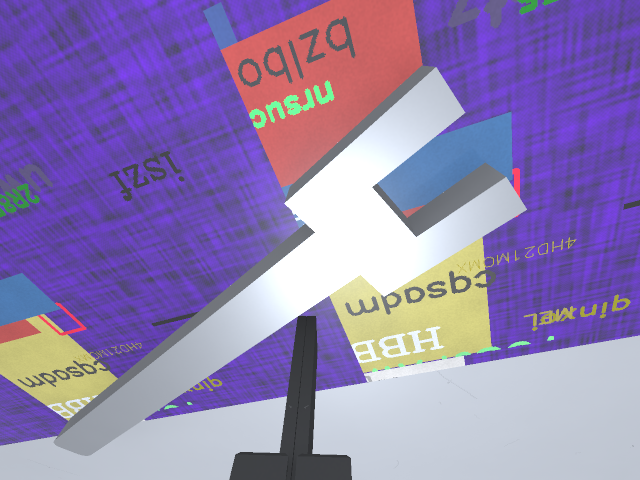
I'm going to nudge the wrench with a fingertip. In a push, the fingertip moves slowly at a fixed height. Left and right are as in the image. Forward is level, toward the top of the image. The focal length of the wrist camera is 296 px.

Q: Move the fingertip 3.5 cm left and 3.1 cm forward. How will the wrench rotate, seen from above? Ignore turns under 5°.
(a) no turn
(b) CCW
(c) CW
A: b

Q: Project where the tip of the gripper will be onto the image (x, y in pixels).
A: (210, 272)

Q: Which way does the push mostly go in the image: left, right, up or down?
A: left

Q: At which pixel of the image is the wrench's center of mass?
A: (217, 334)

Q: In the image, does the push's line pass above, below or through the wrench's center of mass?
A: Above it
